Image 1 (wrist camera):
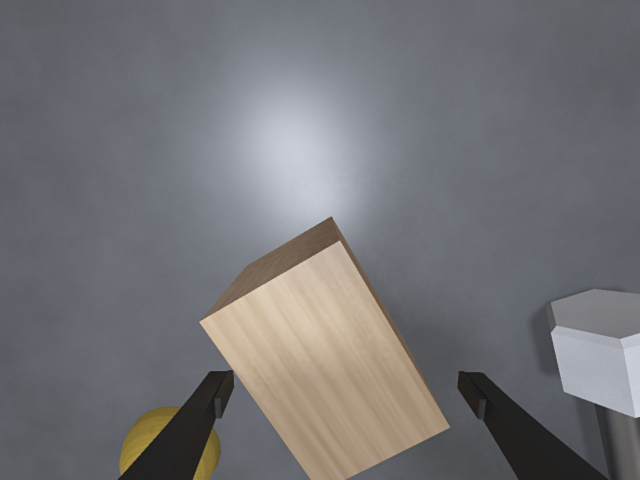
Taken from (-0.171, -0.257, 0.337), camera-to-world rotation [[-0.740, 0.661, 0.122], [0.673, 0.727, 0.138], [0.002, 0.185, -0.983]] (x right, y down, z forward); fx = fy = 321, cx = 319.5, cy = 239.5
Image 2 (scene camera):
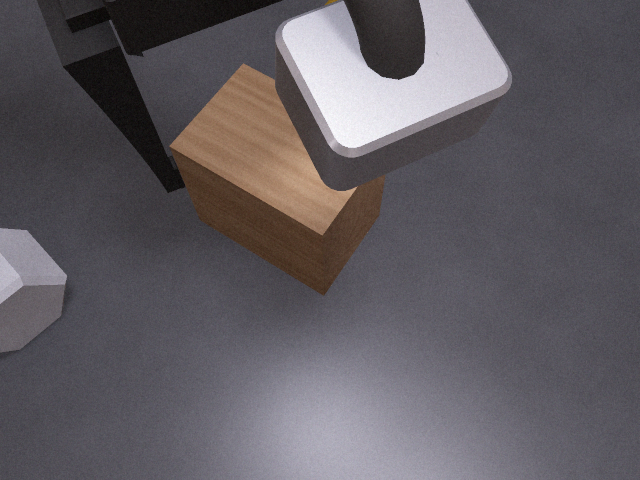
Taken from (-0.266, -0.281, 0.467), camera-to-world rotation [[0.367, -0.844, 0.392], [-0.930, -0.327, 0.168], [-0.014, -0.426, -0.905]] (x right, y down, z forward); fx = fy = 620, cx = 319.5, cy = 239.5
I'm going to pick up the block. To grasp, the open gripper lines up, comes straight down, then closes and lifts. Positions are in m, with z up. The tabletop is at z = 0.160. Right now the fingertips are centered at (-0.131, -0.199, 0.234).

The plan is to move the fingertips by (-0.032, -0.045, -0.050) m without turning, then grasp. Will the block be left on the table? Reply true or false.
true

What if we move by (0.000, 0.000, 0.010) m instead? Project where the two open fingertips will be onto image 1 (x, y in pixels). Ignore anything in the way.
(226, 397) and (470, 398)

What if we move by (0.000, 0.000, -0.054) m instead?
(261, 315) and (413, 316)
